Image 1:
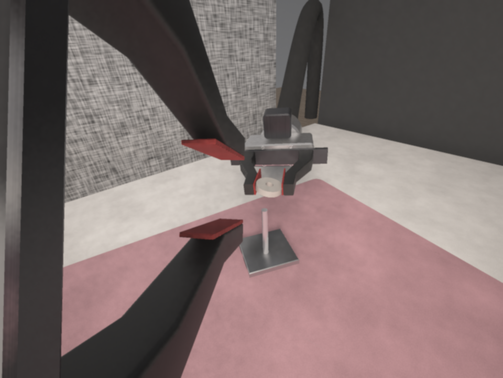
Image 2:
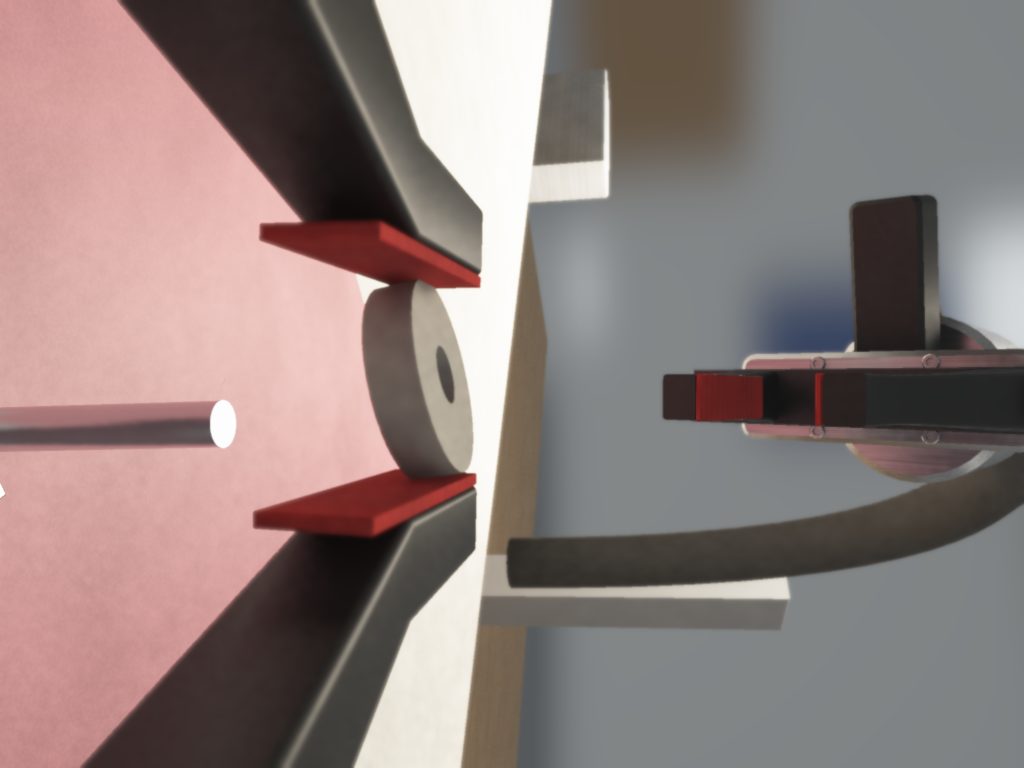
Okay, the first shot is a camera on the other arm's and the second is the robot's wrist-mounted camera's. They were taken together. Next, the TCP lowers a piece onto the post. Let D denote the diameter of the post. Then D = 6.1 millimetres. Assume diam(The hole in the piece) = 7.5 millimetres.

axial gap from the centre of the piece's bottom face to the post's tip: 23.9 mm
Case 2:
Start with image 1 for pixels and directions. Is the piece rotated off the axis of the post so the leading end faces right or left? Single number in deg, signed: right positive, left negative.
-10
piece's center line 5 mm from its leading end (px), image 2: (437, 376)
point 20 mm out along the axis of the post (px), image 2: (370, 420)
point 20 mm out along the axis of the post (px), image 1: (263, 193)
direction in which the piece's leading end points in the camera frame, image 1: [-0.13, 0.82, 0.55]
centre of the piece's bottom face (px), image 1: (268, 189)
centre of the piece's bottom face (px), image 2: (399, 384)
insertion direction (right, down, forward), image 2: [-0.99, 0.03, 0.15]
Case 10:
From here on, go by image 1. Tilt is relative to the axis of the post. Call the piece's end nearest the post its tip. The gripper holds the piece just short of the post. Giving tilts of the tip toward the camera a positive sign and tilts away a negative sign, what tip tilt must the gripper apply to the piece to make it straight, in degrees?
+2°
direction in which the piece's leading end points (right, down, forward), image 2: [-0.97, 0.21, 0.14]
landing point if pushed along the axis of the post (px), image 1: (268, 210)
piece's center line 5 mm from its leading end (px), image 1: (269, 185)
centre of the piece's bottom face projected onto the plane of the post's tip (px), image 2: (223, 390)
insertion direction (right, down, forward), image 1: [0.05, 0.85, 0.52]
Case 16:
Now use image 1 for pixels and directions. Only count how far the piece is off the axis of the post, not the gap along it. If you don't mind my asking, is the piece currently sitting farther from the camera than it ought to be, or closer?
closer
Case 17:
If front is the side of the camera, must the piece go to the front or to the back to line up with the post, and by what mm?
To the back, 0.7 mm.
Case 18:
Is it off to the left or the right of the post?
right
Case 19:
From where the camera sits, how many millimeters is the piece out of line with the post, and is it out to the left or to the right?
4.3 mm, to the right
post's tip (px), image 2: (223, 423)
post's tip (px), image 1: (264, 209)
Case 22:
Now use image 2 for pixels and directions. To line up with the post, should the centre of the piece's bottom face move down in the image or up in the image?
down
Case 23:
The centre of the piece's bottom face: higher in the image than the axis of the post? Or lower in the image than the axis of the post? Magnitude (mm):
4.4 mm higher
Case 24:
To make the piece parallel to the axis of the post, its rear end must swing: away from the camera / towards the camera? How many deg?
0 degrees
